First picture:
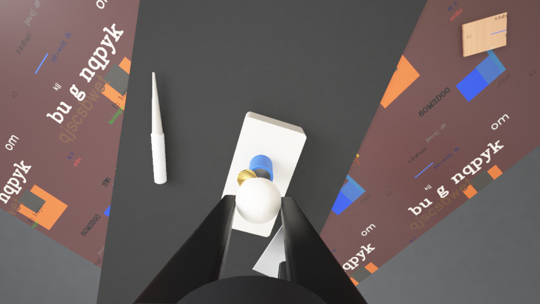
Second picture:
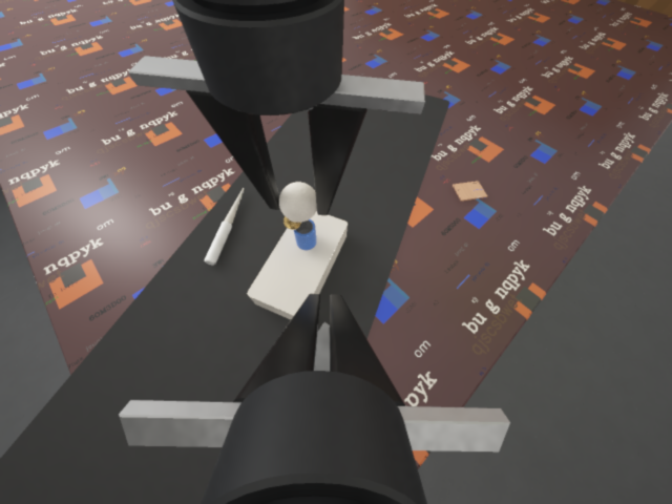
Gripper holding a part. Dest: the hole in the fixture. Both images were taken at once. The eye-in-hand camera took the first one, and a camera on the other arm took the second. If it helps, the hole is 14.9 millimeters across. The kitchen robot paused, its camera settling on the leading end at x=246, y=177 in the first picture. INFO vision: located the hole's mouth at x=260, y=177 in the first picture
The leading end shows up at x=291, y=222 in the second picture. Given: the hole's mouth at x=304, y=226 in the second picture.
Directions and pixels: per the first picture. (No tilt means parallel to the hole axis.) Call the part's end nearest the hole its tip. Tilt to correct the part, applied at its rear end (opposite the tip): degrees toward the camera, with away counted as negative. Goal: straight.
2°
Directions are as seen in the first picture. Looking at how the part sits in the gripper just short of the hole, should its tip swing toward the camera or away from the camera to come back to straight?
Its tip should swing 2° away from the camera.
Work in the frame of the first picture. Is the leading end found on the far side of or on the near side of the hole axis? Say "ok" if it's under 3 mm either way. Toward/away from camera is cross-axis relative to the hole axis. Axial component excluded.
ok
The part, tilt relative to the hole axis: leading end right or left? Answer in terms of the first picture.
Left
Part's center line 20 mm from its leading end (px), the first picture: x=253, y=191
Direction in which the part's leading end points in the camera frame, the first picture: [-0.33, -0.38, 0.87]
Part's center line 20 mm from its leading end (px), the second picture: x=296, y=210
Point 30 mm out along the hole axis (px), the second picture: x=300, y=203
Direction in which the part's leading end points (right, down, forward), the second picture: [-0.32, 0.38, 0.87]
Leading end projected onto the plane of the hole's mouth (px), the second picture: x=292, y=224
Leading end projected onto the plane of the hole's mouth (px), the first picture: x=246, y=176
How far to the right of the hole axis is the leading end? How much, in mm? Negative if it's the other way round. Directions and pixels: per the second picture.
-9.3
